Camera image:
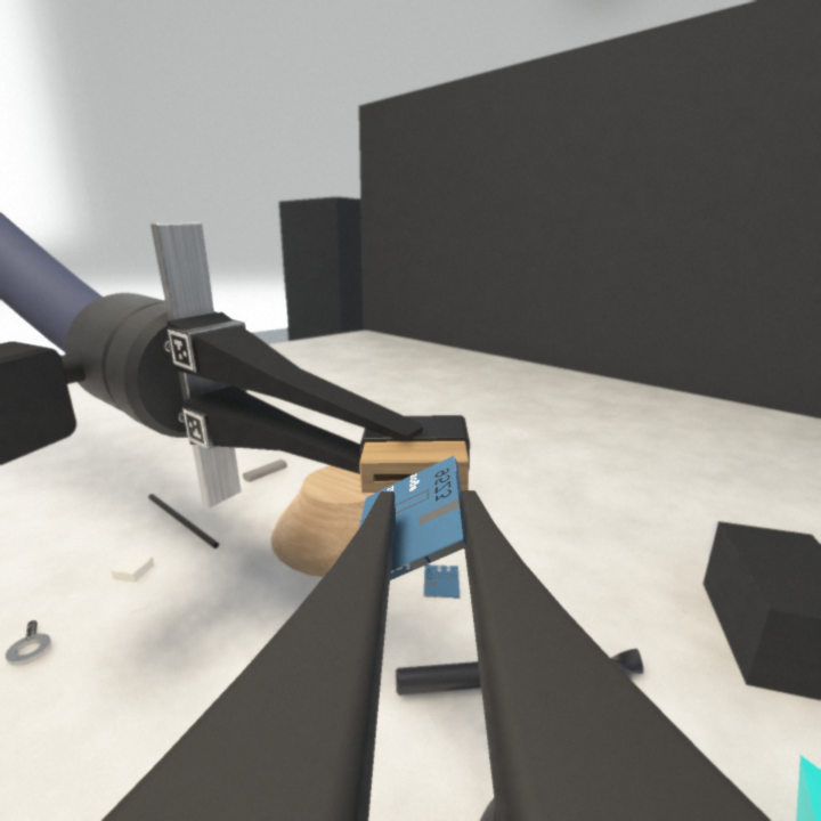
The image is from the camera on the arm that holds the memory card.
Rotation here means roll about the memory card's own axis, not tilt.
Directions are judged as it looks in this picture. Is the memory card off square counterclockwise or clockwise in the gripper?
Counterclockwise
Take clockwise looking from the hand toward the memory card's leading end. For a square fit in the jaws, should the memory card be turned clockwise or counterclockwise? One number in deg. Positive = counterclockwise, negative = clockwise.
-27.7
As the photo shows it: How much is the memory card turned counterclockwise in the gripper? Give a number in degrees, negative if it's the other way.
27.7
